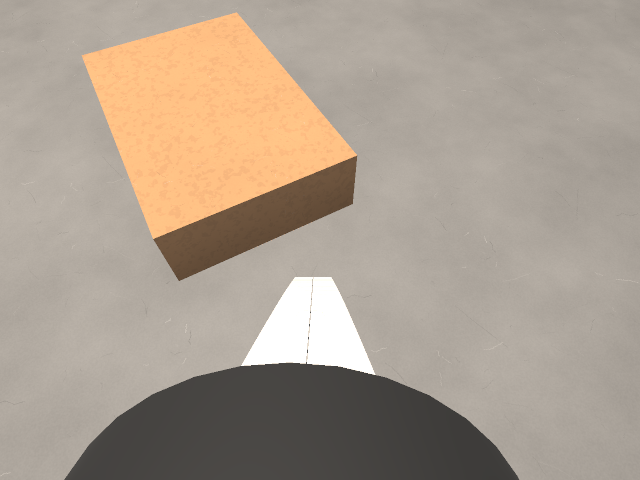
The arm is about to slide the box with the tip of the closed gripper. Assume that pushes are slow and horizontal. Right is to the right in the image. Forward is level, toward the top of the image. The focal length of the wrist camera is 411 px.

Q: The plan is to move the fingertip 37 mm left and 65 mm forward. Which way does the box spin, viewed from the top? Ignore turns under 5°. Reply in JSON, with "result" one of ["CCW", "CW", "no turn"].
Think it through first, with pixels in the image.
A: The push goes from [313, 282] to [240, 166].
In the image, it goes mostly up.
The center of mass is at [212, 126]. Projected to the push's height, it's at [207, 109].
The push's line passes through the center of mass.
Pushing up, through the center of mass, slides it with almost no turn.
Answer: {"result": "no turn"}
